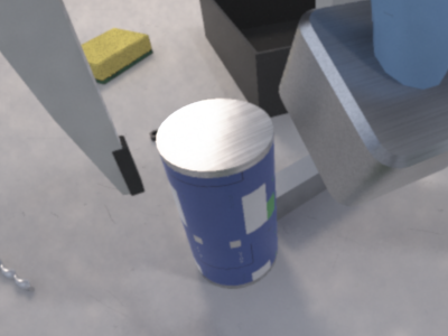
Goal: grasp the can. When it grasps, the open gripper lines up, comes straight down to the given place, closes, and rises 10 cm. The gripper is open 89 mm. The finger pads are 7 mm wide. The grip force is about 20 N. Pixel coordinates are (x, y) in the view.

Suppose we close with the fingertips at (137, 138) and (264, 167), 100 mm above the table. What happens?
A finger hits the can on the way in.
